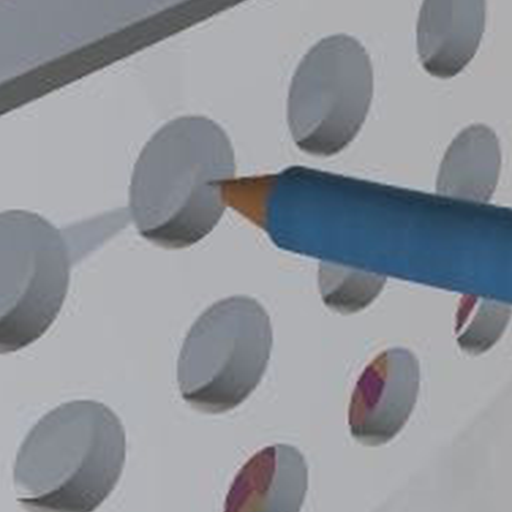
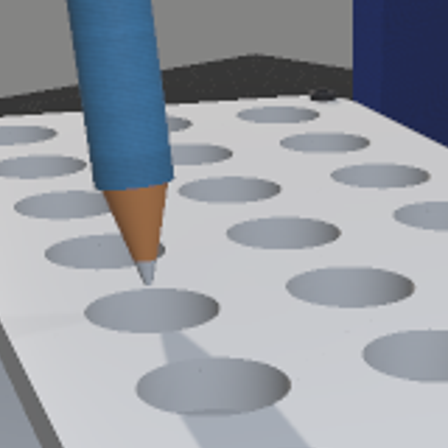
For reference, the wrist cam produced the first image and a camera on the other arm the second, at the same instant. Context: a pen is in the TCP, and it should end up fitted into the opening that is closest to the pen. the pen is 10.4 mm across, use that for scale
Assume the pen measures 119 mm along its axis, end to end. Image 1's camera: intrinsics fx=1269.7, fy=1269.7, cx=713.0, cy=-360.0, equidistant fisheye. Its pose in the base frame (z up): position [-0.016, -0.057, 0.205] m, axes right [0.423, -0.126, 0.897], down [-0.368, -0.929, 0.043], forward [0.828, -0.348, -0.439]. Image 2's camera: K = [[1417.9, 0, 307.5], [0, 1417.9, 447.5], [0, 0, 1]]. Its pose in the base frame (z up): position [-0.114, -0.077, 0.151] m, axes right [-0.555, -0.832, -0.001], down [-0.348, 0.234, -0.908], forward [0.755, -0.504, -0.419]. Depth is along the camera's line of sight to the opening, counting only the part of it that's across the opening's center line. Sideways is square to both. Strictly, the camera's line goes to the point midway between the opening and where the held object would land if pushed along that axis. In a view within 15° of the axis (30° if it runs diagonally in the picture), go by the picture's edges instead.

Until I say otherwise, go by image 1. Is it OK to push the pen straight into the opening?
Not yet. Tilt the pen's tail end 7.4° toward the bottom of the picture and 2.6° to the near side, pivoting on its leading end. Then slide it straight in.
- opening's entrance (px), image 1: (184, 183)
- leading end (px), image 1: (208, 185)
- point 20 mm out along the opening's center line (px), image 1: (298, 234)
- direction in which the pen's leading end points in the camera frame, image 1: [-0.94, 0.03, 0.34]
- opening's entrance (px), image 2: (152, 309)
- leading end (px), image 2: (148, 284)
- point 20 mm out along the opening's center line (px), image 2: (145, 159)
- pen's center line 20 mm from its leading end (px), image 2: (127, 131)
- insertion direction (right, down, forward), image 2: [0.00, 0.91, 0.42]
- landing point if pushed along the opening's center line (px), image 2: (149, 306)
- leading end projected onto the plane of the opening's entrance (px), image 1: (191, 178)
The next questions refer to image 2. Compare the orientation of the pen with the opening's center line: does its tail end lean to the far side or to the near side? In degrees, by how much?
6.0° to the far side
